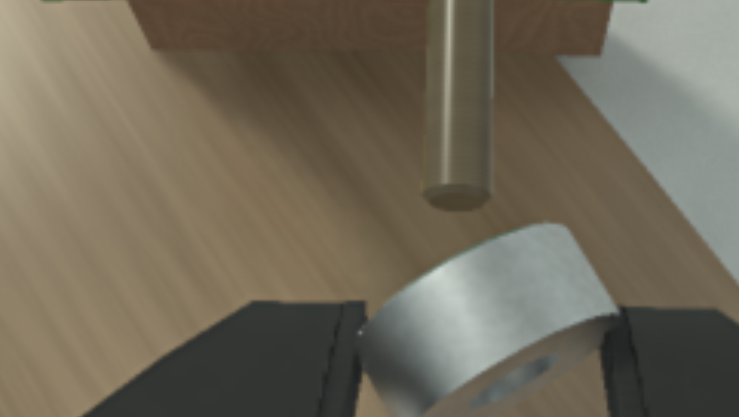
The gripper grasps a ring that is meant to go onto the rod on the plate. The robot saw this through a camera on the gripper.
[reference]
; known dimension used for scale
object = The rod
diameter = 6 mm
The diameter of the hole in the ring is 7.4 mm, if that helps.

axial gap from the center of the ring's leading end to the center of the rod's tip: 12 mm
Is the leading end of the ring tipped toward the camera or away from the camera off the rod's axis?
away
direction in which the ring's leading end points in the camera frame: [-0.48, -0.83, 0.27]
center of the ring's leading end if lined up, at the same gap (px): [453, 333]
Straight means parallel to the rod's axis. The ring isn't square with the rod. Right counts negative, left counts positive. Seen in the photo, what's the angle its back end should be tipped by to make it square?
30.0°
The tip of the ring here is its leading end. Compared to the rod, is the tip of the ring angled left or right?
Left.
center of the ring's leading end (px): [461, 291]
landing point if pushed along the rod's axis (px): [464, 144]
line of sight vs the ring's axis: 74.7 degrees
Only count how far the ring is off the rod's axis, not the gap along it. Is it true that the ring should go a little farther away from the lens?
Yes
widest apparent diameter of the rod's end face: 56 px
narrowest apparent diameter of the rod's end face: 19 px
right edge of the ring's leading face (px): [567, 235]
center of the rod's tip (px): [456, 202]
